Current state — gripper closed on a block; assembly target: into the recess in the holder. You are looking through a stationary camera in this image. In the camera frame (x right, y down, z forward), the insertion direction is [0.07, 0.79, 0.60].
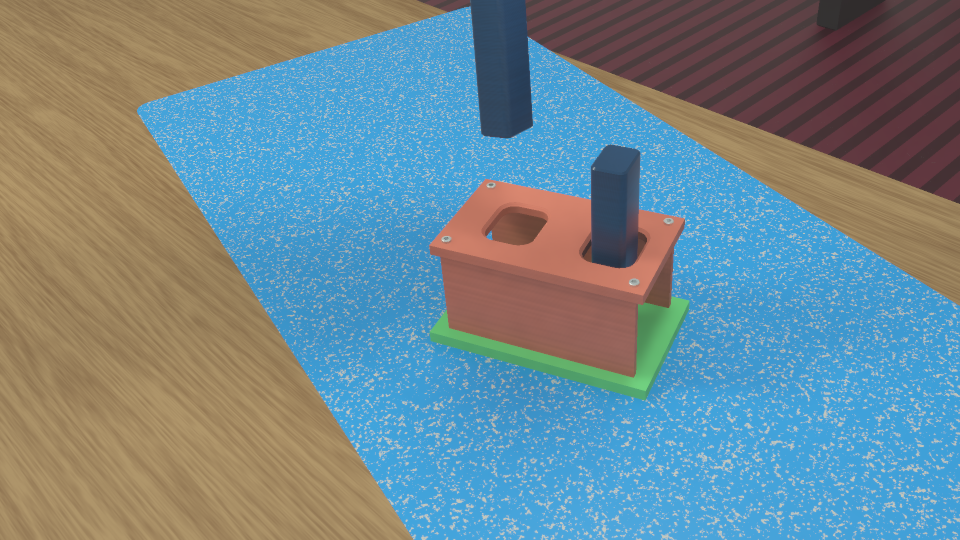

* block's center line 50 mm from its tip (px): (498, 4)
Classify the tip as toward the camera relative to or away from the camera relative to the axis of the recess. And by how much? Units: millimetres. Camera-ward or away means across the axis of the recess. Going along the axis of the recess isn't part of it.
away, 1.1 mm
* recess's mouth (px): (516, 223)
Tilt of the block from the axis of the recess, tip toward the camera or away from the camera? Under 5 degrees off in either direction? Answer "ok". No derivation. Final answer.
toward
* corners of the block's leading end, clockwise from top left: (481, 135), (505, 124), (533, 126), (509, 138)
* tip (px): (507, 131)
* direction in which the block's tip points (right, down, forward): [0.08, 0.92, 0.39]
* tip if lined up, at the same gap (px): (510, 132)
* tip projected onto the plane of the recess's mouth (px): (513, 221)
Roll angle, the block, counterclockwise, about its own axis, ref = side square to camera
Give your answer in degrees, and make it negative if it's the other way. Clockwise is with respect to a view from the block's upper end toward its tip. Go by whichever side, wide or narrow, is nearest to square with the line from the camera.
-34
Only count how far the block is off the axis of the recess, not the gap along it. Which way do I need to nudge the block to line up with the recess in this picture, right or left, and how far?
Right, 1.3 mm
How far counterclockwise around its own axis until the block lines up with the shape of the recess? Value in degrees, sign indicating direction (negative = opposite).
7
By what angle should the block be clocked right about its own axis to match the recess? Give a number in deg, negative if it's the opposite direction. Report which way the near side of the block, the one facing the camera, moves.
7
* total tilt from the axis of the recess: 14 degrees
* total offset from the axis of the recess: 1.7 mm
